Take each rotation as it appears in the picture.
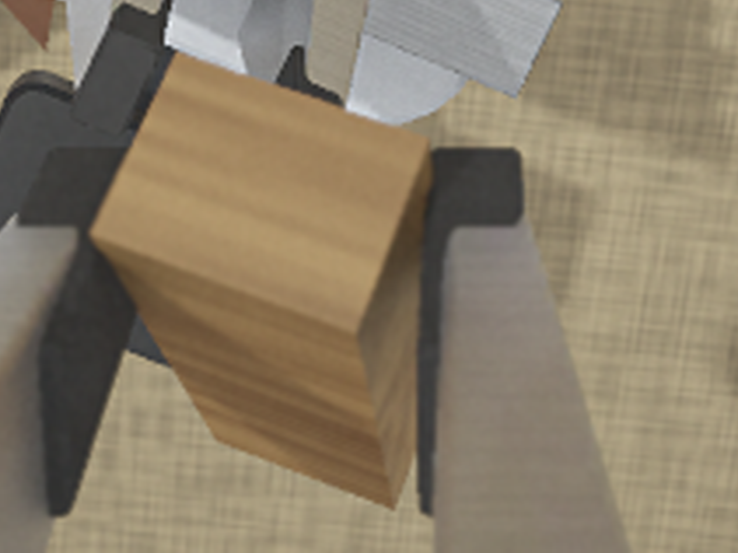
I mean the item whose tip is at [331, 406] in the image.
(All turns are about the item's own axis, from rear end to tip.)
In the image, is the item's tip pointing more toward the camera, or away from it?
away
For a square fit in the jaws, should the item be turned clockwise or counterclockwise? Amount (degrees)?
counterclockwise, 20 degrees
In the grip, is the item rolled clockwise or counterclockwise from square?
clockwise
